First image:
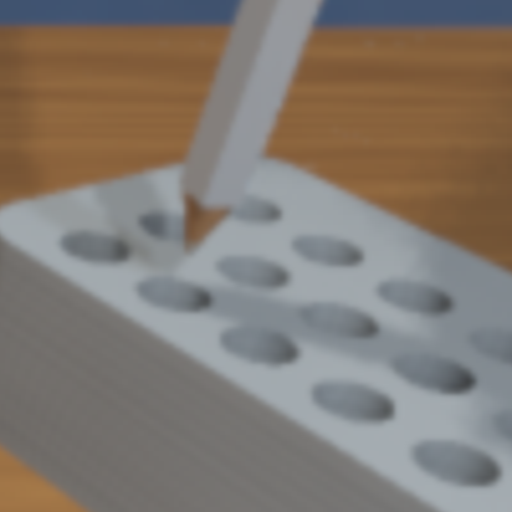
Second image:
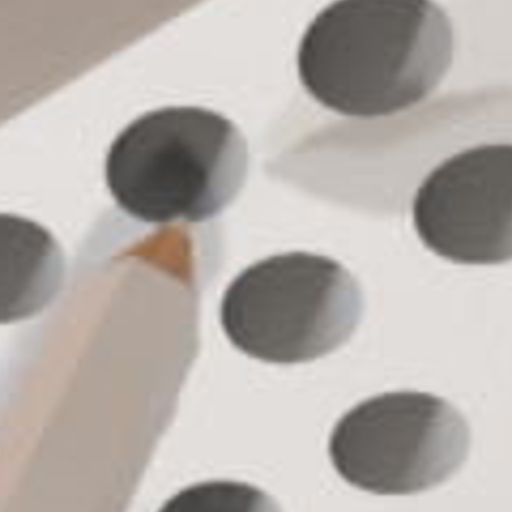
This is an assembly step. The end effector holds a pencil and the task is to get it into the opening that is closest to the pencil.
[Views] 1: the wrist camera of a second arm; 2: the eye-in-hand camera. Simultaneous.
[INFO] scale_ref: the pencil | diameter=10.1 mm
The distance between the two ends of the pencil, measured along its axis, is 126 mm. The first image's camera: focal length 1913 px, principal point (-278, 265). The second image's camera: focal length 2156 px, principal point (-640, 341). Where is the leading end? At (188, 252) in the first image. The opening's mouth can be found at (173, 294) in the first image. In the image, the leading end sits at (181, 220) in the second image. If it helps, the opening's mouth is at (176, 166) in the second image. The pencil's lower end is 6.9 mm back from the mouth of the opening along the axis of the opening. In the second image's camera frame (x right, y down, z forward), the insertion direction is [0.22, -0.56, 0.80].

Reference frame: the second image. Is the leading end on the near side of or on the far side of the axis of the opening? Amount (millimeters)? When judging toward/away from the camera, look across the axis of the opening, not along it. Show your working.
The second image: leading end at (181, 220), opening at (176, 166)
The first image: leading end at (188, 252), opening at (173, 294)
Let g be the gap along the axis, d the offset away from the second image's camera, and s the offset to the right in the second image
s ≈ -0.3 mm
In the second image it looks 4.2 mm out along the axis: 0.5 g + 0.87 d = 4.2
In the first image it looks 6.3 mm out along the axis: 0.9 g + 0.19 d + 0.39 s = 6.3
Solving: g = 7.0 mm, d = 0.8 mm
=> Far side, 0.8 mm
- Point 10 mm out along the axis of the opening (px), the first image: (186, 232)
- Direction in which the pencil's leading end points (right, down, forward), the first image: [-0.09, 0.70, 0.71]
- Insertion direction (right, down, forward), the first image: [-0.07, 0.89, 0.45]
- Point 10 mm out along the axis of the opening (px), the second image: (188, 231)
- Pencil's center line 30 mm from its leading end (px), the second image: (69, 449)
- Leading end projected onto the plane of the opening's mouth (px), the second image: (174, 176)
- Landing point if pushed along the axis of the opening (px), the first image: (179, 295)

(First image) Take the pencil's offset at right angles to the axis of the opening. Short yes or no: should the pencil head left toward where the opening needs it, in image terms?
Yes

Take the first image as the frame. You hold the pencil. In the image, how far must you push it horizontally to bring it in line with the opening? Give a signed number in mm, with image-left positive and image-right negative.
+0.9 mm
